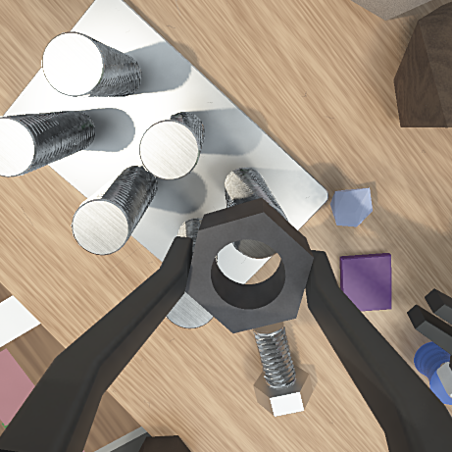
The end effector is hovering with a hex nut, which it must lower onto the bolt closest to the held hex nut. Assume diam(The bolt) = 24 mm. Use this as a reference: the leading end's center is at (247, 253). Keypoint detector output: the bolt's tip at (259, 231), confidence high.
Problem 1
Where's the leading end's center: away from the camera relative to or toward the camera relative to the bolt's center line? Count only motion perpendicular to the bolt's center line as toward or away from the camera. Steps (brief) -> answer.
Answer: Leading end at (247, 253), bolt at (259, 231)
Gap along the axis ≈ 8.2 mm
Pushed straight on, it lands at (246, 246)
Its miss has a component of 11.3 px away from the camera
Scale that way ≈ 2.46 px/mm
Offset = 11.3 / 2.46 = 4.6 mm
=> away

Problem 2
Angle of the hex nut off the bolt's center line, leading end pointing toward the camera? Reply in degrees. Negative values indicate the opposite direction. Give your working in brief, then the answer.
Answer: If it were straight, the hex nut would be seen about 20° from end-on
It's seen about 20° from end-on
Its tail end leans 20 - 20 = 0°
=> 0

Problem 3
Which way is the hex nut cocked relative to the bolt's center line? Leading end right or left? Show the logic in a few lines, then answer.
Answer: Leading end at (247, 253)
20 mm back along its center line: (247, 274)
If it were straight, that would be at (252, 273)
The difference has a component of 4.6 px left
At about 3.01 px/mm, that's 4.6 / 3.01 = 1.5 mm
Its tail end leans asin(1.5 / 20) = 4° that way, so its leading end points right
=> right
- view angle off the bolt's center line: 17°
